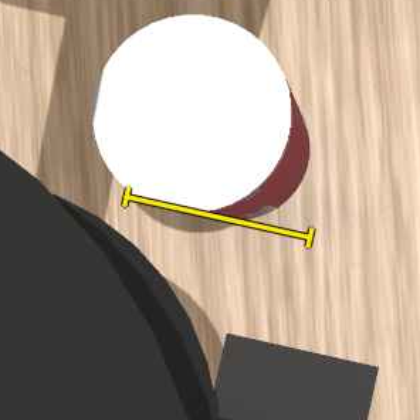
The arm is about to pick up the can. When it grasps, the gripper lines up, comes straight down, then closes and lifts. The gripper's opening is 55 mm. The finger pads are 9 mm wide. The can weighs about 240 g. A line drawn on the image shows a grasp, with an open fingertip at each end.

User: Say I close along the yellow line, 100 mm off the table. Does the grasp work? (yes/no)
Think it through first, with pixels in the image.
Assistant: Open fingertips: (126, 196) and (310, 237)
Way in: a finger hits the can at (108, 168).
Answer: no
